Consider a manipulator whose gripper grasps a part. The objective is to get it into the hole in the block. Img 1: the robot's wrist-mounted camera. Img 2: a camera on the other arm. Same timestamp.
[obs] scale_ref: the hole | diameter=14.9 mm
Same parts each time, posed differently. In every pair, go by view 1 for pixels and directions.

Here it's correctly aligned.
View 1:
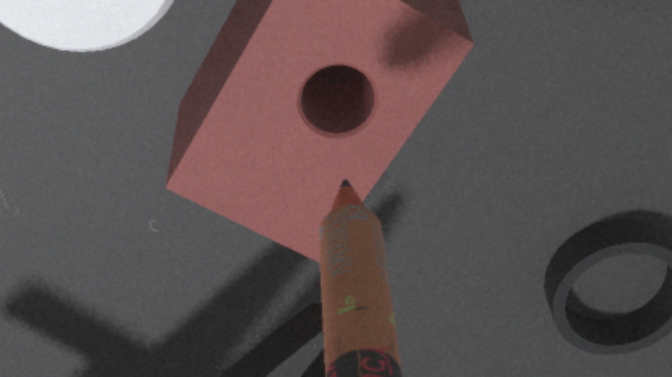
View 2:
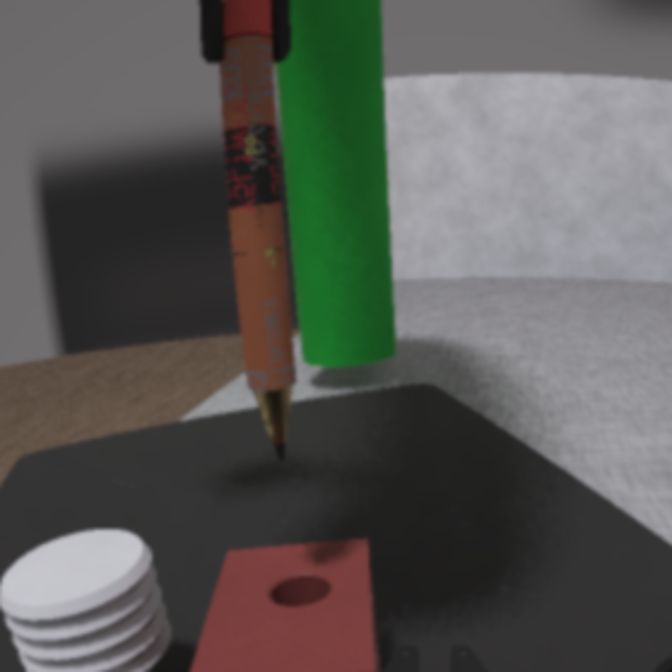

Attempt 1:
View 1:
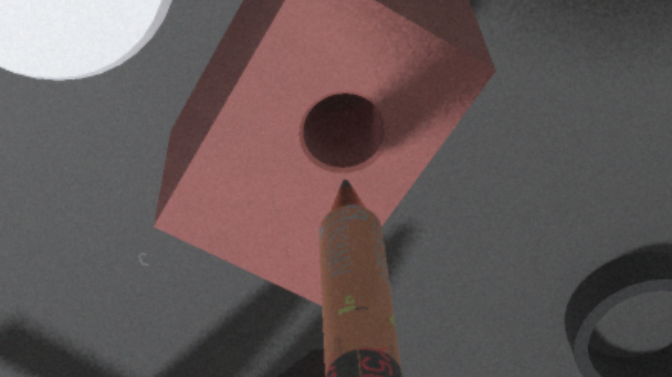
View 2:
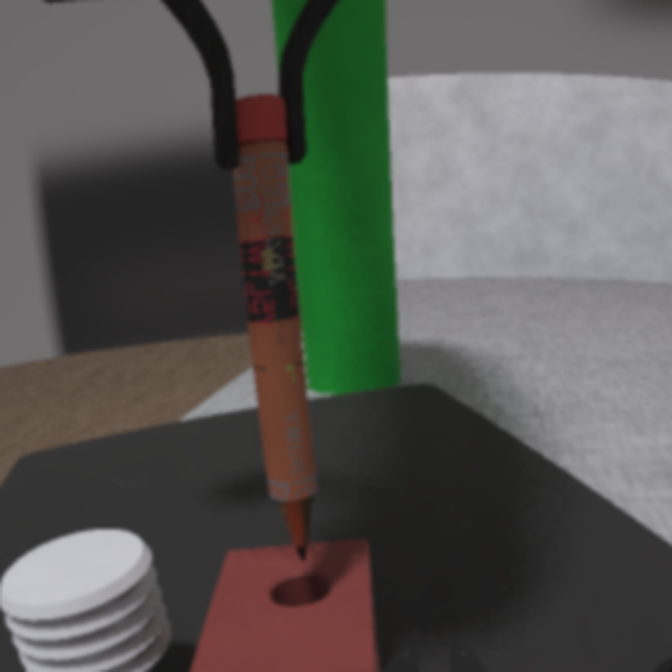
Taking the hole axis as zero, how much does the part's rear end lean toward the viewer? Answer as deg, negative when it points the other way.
0
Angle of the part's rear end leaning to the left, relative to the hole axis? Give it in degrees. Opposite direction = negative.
0
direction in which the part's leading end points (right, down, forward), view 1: [0.00, -0.62, 0.79]
